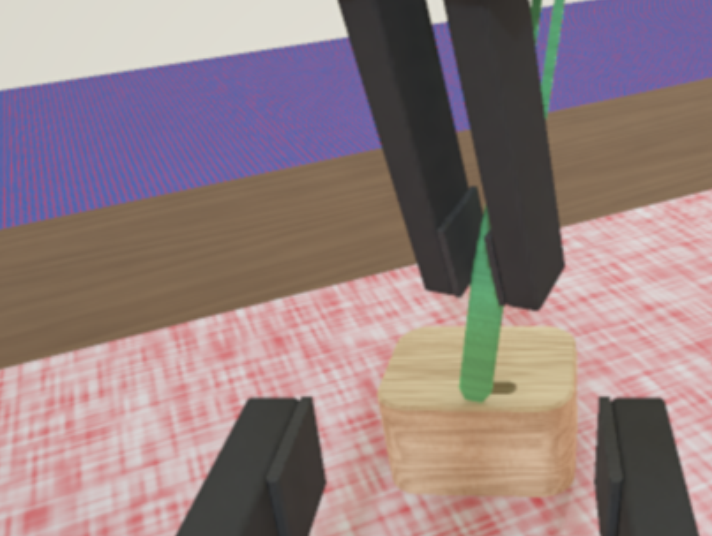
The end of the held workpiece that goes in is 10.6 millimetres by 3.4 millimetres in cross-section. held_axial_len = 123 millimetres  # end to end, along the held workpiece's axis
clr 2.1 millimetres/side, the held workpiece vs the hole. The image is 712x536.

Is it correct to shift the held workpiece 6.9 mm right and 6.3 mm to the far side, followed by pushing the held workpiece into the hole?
Not yet. Tilt the held workpiece's upper end 10.6° left, pivoting on its bottom. Twist it 2.4° counterclockwise, as seen from its upper end. Then make that move, and slide it straight in.
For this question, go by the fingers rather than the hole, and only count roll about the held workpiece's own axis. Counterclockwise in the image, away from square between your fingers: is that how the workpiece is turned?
Yes
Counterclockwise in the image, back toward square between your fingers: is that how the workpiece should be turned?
No
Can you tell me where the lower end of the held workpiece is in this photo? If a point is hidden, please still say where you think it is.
(473, 399)
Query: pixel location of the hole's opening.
(494, 387)
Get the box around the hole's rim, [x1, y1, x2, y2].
[472, 381, 517, 394]
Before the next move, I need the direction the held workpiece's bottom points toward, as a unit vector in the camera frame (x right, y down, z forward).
[-0.14, 0.83, 0.54]
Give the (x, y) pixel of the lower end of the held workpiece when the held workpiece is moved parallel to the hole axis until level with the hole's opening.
(474, 401)
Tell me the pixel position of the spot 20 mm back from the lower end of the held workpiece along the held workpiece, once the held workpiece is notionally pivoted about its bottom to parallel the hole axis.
(468, 346)
